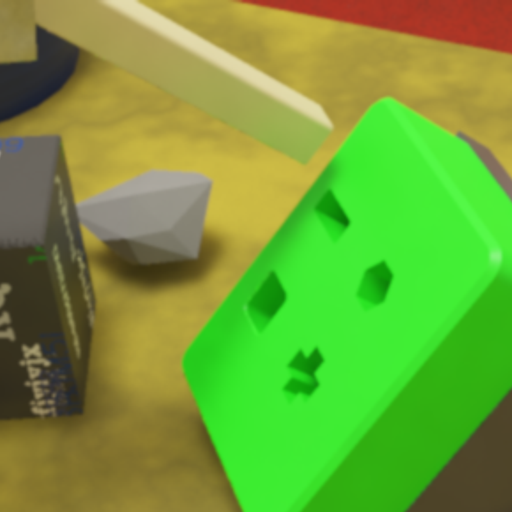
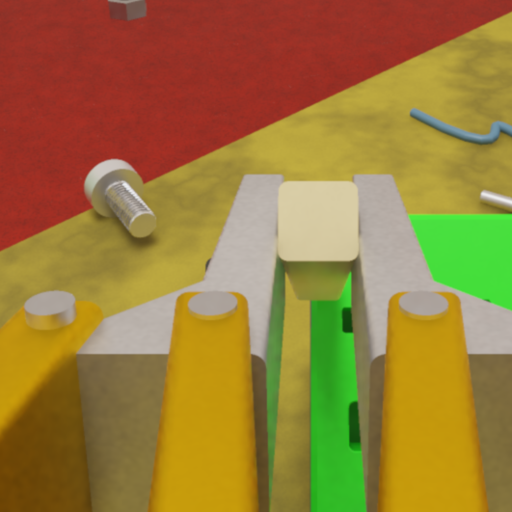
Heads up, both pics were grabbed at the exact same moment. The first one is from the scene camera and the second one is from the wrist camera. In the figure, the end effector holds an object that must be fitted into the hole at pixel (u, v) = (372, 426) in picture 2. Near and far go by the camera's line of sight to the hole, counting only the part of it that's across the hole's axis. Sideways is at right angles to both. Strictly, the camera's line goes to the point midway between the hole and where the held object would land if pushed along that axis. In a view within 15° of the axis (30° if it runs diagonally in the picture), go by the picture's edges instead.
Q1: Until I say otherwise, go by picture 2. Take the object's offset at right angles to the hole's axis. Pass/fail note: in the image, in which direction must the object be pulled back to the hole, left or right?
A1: Right
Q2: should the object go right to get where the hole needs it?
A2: yes
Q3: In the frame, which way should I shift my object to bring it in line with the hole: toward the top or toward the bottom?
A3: bottom
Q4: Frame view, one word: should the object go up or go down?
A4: down
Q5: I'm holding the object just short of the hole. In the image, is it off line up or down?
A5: up
